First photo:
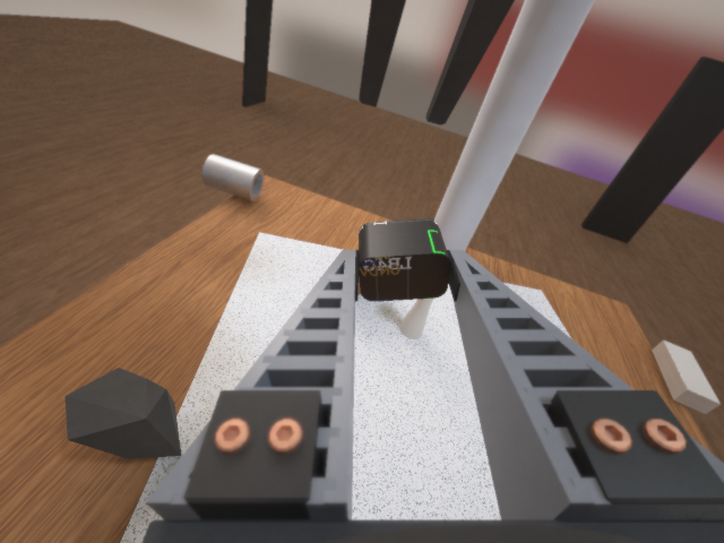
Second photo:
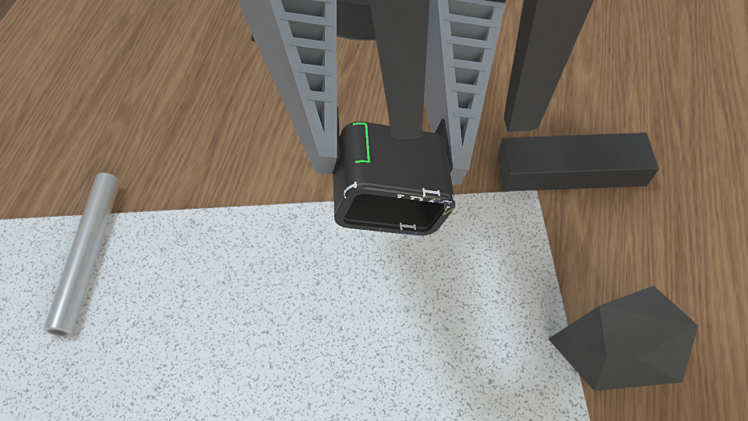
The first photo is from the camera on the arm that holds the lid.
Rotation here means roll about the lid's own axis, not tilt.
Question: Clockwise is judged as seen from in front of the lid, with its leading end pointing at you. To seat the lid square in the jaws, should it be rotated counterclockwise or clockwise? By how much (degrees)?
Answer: 4° counterclockwise
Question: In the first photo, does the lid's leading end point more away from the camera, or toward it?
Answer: Away
